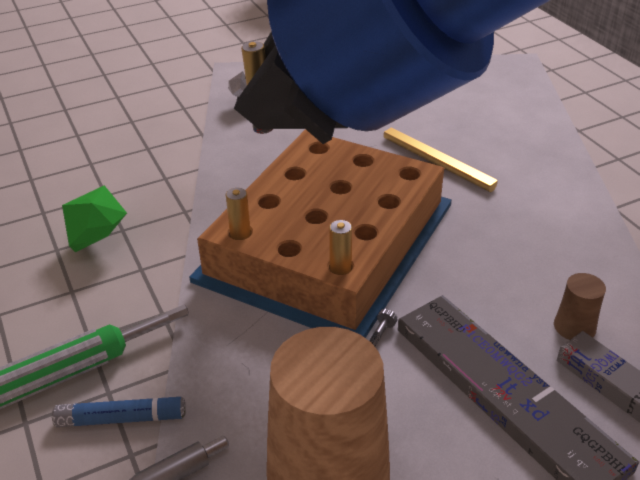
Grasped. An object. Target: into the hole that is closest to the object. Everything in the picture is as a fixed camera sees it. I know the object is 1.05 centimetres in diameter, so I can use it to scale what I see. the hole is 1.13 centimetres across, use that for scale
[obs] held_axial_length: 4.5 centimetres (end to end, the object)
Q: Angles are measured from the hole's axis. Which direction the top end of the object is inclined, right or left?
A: It is inclined to the left.
